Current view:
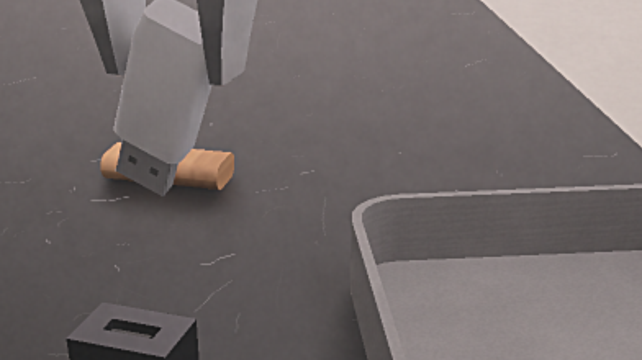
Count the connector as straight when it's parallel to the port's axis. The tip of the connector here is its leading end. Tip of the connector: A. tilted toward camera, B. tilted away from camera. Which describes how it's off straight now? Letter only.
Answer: B

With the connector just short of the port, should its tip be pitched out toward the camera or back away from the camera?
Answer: Out toward the camera

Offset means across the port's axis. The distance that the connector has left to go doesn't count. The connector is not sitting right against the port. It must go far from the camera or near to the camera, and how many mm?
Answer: Near to the camera, by 11.2 mm.

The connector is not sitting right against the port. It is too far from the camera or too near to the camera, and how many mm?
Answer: Too far from the camera, by 11.2 mm.

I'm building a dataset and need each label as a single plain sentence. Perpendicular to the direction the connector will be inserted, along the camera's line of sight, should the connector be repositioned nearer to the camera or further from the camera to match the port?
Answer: It should be repositioned nearer to the camera.

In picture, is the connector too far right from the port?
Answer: Yes

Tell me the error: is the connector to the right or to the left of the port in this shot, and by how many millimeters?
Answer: To the right, 5.7 millimeters

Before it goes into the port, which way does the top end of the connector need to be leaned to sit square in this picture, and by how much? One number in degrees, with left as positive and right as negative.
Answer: 13°

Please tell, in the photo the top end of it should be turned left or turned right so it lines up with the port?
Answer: left
